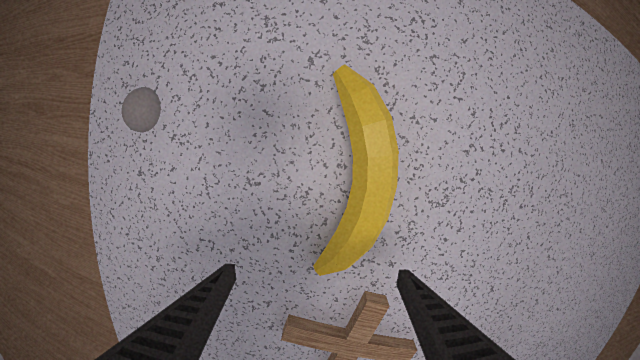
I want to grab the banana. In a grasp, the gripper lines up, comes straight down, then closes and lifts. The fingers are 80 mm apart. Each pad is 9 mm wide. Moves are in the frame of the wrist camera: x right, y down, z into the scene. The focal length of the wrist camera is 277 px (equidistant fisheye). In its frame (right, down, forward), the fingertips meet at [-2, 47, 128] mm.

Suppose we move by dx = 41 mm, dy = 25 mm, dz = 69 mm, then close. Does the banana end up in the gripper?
No.

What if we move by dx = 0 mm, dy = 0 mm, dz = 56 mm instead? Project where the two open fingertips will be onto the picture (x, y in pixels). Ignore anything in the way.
[259, 245] and [375, 249]

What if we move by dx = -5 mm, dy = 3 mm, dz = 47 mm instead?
[249, 253] and [371, 258]

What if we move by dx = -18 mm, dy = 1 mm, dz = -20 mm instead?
[185, 284] and [368, 298]

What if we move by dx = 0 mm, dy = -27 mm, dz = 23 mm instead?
[245, 213] and [388, 218]

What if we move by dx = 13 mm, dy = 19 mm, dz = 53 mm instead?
[278, 274] and [393, 276]

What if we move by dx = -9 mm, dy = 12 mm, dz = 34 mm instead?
[237, 271] and [367, 277]

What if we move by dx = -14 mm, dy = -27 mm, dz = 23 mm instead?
[221, 211] and [363, 217]

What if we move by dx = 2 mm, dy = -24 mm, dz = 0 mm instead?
[237, 224] and [404, 229]
